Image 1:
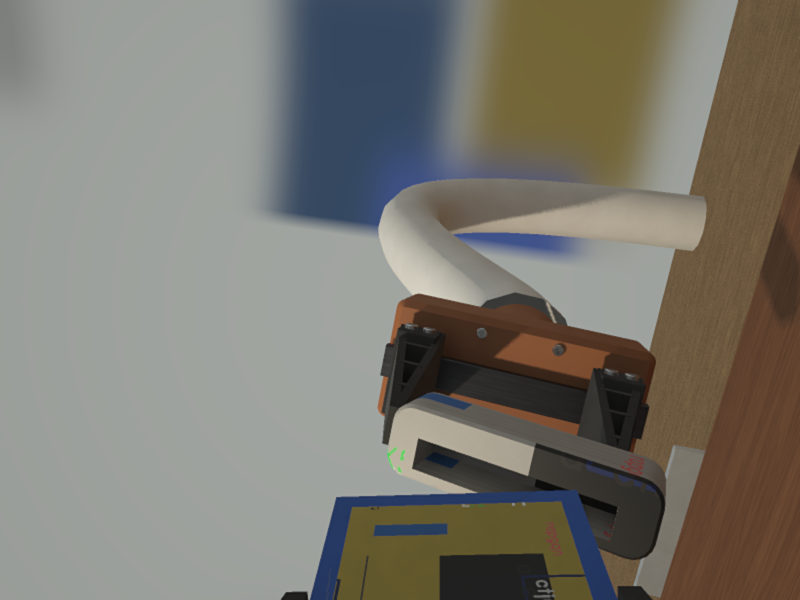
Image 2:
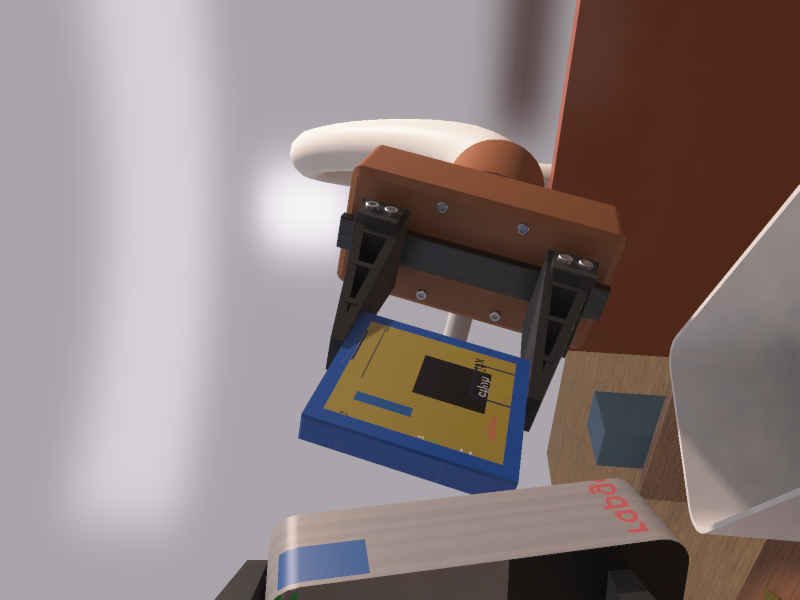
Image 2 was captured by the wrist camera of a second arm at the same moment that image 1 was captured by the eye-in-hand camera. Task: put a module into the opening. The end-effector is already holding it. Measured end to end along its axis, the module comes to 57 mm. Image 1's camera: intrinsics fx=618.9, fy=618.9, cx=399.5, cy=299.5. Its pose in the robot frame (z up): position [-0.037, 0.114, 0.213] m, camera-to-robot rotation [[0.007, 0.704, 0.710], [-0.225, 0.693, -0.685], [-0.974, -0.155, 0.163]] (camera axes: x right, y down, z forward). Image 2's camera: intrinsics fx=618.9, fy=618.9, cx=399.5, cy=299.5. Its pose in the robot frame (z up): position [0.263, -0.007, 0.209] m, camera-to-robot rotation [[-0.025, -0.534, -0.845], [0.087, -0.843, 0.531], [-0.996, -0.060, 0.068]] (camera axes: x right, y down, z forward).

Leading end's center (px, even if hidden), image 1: (455, 507)
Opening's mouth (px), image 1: (508, 486)
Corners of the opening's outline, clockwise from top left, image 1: (418, 438), (618, 507), (609, 541), (411, 468)
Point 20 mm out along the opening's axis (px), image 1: (489, 511)
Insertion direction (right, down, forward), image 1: [0.40, -0.05, 0.91]
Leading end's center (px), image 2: (403, 461)
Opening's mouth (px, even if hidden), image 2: (455, 527)
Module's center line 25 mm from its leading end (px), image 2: (423, 402)
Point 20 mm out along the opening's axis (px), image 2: (436, 473)
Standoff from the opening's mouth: 30.0 mm
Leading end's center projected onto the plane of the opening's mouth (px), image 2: (426, 540)
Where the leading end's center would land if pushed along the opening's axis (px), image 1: (488, 471)
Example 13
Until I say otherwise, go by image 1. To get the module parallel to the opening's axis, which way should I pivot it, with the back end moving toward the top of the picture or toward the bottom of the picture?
Up
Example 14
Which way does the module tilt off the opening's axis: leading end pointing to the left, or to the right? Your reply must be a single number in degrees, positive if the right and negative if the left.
-20
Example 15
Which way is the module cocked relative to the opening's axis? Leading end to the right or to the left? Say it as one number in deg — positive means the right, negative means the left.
-20
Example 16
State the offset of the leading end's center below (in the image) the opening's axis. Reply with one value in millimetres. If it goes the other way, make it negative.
-3.7
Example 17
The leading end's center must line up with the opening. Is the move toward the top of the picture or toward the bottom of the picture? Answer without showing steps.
Down
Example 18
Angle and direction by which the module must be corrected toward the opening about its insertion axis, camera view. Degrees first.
13° clockwise
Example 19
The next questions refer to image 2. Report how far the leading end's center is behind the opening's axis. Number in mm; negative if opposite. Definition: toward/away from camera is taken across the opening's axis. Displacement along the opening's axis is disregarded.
0.7
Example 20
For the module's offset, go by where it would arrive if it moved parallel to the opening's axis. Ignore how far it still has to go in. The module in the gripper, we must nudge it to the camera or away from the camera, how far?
To the camera, 0.7 mm.
